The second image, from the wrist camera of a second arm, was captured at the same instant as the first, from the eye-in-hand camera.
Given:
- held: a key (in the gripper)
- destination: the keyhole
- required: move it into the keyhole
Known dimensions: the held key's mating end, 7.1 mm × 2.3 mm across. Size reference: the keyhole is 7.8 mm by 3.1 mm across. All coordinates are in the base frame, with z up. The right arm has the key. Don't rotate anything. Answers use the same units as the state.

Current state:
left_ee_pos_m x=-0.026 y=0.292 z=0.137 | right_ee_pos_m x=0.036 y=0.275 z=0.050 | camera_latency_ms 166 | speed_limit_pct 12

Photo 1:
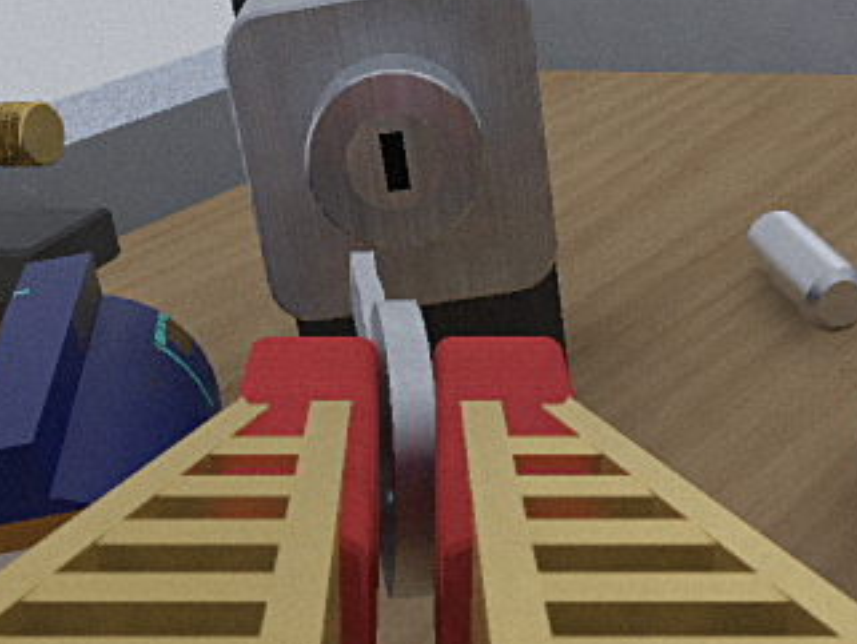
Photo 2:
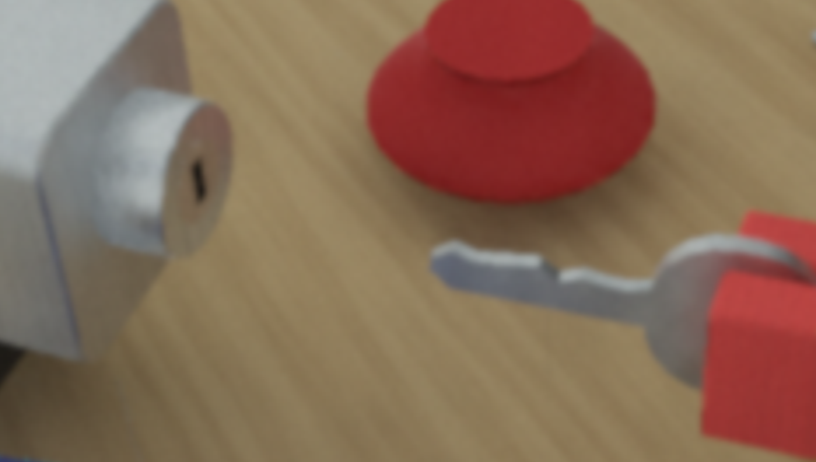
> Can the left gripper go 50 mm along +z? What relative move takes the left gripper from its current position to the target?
x=0.000 y=0.000 z=0.050
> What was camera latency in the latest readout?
166 ms
